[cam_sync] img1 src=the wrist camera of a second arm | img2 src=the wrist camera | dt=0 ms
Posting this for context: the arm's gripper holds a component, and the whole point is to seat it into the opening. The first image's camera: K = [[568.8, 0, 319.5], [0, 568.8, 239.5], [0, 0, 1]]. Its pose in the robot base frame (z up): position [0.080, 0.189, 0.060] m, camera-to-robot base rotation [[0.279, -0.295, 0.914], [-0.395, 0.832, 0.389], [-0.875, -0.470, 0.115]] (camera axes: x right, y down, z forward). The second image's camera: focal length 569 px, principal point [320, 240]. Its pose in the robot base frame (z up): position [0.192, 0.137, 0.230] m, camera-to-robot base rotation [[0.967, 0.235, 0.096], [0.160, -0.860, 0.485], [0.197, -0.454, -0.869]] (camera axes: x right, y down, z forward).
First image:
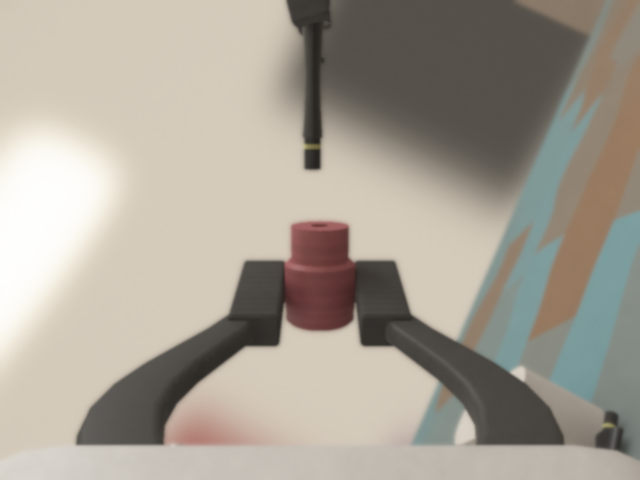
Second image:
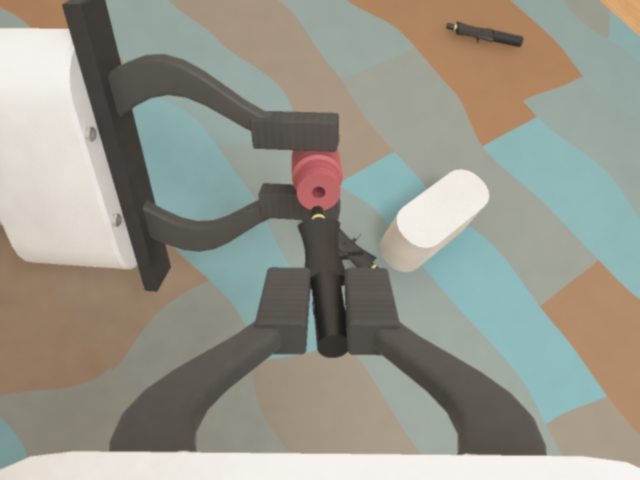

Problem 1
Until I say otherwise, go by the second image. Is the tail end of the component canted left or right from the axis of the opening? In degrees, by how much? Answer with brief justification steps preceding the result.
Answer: Tip at [317, 211]
50 mm back along its center line: [331, 331]
If it were straight, that would be at [327, 330]
The difference has a component of 4.5 px right
At about 4.33 px/mm, that's 4.5 / 4.33 = 1.0 mm
Its tail end leans asin(1.0 / 50) = 1° that way, so its tip points left
Final answer: Right, 1°
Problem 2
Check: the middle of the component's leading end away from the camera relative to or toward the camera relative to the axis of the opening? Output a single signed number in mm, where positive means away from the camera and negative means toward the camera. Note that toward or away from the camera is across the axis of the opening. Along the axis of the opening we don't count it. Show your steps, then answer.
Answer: The second image: tip at [317, 211], opening at [318, 192]
The first image: tip at [312, 169], opening at [320, 225]
Let g be the gap along the axis, d the offset away from the second image's camera, and s the offset to the right in the second image
s ≈ -1.0 mm
In the second image it looks 5.5 mm out along the axis: 0.53 g + 0.85 d = 5.5
In the first image it looks 13.0 mm out along the axis: 0.99 g + 0.01 d + 0.17 s = 13.0
Solving: g = 13.3 mm, d = -1.8 mm
Final answer: -1.8
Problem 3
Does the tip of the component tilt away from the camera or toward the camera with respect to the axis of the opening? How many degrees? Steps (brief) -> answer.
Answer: Tip at [317, 211]
50 mm back along its center line: [331, 331]
If it were straight, that would be at [327, 330]
The difference has a component of 1.0 px away from the camera
At about 3.06 px/mm, that's 1.0 / 3.06 = 0.3 mm
Its tail end leans asin(0.3 / 50) = 0° that way
Final answer: 0°
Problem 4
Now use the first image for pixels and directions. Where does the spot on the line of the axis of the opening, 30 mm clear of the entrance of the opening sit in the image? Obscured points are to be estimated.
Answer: [320, 96]
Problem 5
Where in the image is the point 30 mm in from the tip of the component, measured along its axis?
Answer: [312, 35]
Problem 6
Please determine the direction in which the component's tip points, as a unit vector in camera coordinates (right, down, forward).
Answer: [-0.01, 0.98, 0.17]
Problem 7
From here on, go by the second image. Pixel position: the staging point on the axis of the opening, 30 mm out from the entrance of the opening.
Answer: [324, 249]
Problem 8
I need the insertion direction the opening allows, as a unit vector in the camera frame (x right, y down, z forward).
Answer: [-0.05, -0.59, 0.80]
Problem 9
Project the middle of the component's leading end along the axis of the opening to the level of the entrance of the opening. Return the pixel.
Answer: [315, 188]
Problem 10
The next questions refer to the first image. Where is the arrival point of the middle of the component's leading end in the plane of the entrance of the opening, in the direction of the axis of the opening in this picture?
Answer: [312, 226]
